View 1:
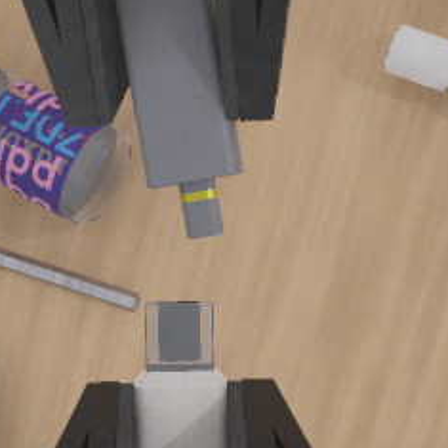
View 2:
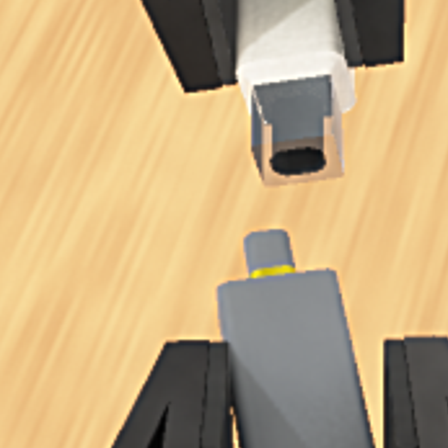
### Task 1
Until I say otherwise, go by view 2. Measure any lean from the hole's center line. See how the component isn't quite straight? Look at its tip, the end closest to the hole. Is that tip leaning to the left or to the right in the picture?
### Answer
Left
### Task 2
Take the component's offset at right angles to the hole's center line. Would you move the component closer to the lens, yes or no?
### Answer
Yes
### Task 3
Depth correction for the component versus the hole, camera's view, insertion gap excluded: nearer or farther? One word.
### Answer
nearer
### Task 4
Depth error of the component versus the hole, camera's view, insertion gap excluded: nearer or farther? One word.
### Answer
farther
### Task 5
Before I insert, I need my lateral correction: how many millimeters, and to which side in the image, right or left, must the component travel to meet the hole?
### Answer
3.3 mm, right
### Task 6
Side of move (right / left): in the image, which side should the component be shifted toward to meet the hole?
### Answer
Right
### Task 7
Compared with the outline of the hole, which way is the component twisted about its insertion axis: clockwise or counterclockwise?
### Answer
It's twisted clockwise.
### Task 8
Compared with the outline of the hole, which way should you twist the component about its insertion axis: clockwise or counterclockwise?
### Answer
Twist it counterclockwise.
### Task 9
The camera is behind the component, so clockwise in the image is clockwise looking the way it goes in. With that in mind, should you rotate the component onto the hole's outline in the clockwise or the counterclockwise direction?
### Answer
Rotate it in the counterclockwise direction.
